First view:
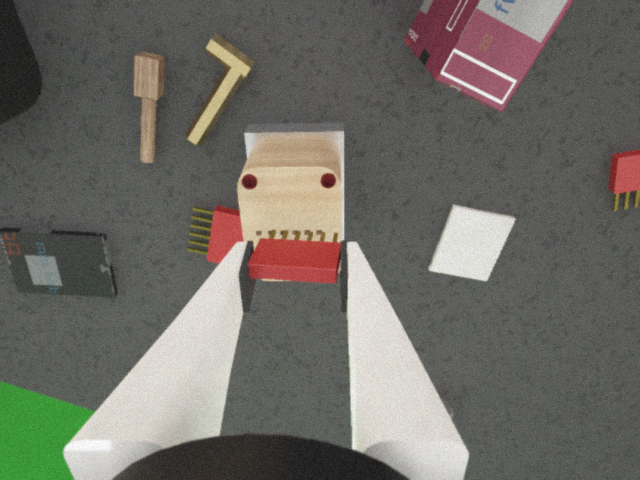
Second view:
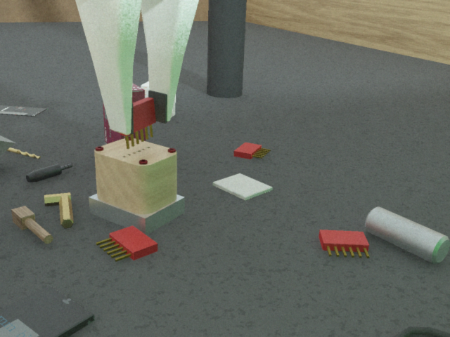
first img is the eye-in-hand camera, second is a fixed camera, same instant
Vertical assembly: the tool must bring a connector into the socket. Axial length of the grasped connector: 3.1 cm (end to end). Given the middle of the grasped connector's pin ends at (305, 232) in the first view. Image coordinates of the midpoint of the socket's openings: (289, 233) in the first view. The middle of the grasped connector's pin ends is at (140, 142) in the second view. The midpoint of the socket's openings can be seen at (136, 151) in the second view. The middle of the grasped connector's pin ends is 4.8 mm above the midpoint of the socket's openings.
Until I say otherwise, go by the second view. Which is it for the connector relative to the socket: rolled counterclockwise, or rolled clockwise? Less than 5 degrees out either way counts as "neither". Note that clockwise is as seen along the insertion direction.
neither
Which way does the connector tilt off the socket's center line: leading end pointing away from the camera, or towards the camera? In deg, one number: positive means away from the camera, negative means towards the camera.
4
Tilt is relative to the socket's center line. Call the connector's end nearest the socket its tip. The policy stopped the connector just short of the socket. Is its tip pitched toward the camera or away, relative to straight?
Its tip is pitched away from the camera.
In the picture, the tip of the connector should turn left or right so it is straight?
left
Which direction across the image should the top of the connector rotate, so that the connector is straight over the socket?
Right
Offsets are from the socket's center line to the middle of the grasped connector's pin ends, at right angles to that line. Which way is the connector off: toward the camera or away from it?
Away from the camera, 7.1 mm.
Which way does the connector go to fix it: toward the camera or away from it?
Toward the camera, 7.1 mm.
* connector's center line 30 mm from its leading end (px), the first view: (292, 273)
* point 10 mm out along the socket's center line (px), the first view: (287, 245)
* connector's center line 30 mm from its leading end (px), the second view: (135, 104)
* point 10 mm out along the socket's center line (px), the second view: (136, 139)
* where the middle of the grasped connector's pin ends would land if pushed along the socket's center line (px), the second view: (140, 148)
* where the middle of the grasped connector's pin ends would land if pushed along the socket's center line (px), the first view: (305, 226)
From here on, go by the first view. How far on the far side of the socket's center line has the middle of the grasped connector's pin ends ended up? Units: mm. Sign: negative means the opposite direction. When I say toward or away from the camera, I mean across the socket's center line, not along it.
-3.9
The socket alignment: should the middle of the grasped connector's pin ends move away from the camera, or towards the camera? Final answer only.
away
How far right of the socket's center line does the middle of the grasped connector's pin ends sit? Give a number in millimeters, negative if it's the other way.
6.5
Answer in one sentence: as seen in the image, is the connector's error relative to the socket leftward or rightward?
Its error is rightward.
